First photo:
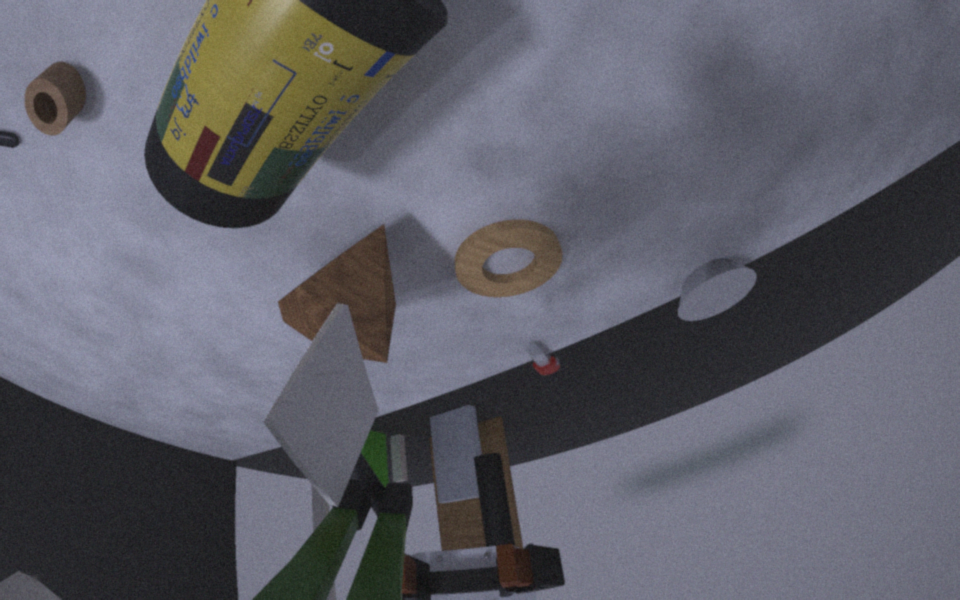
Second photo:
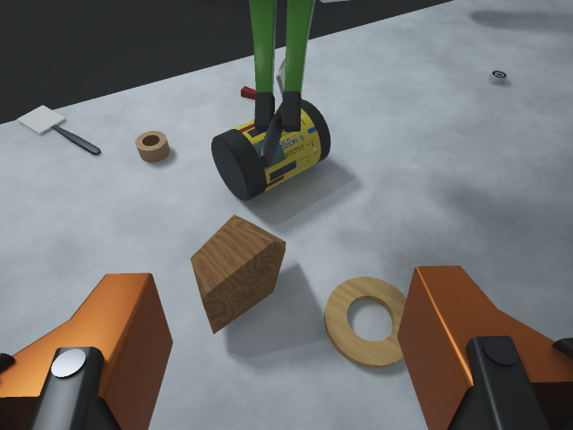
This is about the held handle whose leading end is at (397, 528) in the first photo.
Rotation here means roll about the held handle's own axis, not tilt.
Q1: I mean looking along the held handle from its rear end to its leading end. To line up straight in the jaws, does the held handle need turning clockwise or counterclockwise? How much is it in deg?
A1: Counterclockwise, 12.7°
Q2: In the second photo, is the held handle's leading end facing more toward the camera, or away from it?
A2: Toward
